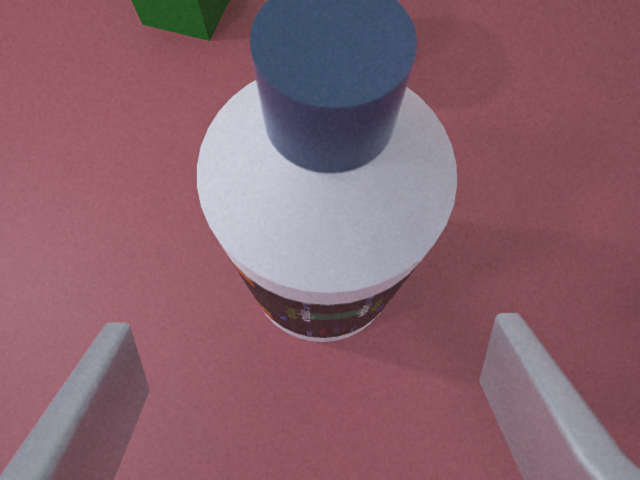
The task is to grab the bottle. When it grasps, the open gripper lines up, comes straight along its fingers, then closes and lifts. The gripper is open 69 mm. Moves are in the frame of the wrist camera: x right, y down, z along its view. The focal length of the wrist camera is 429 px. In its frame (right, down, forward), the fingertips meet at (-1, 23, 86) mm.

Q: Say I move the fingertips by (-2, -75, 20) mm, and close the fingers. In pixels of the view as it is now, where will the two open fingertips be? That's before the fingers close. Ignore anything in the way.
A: (166, 29) and (448, 26)

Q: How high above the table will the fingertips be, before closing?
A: 116 mm

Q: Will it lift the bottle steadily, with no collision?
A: Yes

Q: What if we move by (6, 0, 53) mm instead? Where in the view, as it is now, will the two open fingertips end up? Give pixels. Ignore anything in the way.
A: (229, 313) and (442, 308)

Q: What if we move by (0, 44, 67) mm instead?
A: (219, 431) and (413, 426)

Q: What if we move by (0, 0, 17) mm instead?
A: (170, 339) and (459, 332)

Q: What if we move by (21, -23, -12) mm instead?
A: (236, 242) and (636, 234)

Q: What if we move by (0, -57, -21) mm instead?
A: (82, 17) and (540, 11)

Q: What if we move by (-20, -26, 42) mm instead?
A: (133, 231) and (366, 226)

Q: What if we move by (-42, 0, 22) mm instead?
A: (10, 335) and (287, 328)
